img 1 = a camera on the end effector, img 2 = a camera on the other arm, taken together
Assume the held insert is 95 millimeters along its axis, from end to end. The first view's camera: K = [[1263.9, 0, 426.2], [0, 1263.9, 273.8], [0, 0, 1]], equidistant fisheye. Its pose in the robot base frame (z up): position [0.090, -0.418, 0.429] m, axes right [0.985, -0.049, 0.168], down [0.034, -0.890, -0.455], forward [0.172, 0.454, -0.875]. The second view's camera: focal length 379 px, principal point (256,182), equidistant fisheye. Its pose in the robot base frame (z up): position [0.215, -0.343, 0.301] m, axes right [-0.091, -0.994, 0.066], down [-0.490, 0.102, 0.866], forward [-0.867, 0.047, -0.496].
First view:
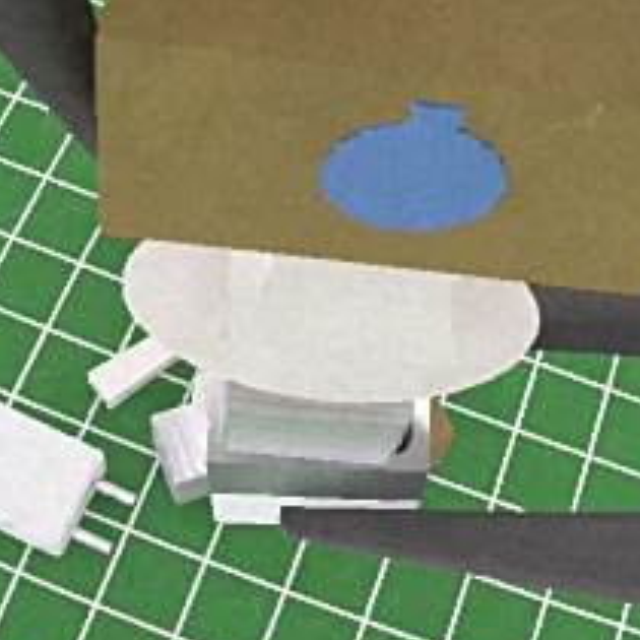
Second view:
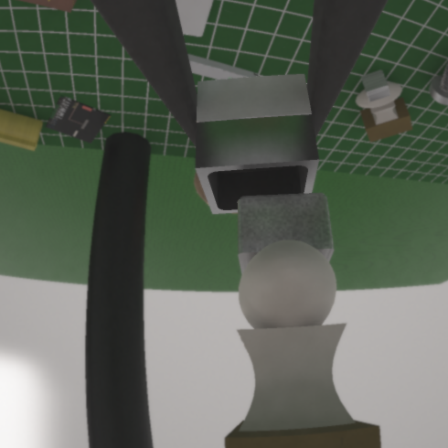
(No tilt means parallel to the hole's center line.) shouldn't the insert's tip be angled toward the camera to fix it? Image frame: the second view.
yes
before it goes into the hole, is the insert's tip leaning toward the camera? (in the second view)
no
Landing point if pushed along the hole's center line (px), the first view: (307,400)
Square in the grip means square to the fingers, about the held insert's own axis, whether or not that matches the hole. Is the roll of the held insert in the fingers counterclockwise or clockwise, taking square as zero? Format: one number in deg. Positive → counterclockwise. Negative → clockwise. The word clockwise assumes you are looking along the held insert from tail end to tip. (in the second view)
-3
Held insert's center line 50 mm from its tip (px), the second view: (291,377)
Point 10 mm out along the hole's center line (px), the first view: (323,338)
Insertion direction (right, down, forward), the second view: [-0.06, -0.89, 0.44]
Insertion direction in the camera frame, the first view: [-0.11, 0.47, 0.88]
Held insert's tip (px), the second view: (281,214)
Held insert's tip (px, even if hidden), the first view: (308,381)
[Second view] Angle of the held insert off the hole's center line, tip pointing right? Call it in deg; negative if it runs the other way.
+1
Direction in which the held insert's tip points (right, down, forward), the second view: [-0.03, -0.85, 0.53]
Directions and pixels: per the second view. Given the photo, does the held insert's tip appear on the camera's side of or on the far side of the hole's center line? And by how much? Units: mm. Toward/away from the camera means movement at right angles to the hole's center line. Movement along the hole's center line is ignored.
Far side, 2.2 mm
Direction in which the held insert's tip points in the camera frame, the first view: [-0.21, 0.48, 0.85]
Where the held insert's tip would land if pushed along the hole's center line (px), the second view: (279,191)
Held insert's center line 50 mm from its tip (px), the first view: (363,209)
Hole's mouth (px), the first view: (321,364)
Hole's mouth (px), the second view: (259,190)
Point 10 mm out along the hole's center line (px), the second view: (261,219)
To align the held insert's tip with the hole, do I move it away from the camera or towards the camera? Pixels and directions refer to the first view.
Away
